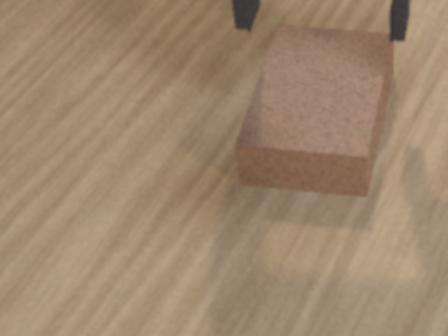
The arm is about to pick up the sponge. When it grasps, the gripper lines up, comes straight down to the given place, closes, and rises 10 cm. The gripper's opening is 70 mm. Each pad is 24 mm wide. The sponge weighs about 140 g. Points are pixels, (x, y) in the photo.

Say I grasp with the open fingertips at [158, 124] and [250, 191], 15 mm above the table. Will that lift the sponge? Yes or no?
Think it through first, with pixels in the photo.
Way in: clear.
The fingers overlap it by 13 mm from their tips.
They only catch its edge, so the first finger pushes it aside.
Answer: No
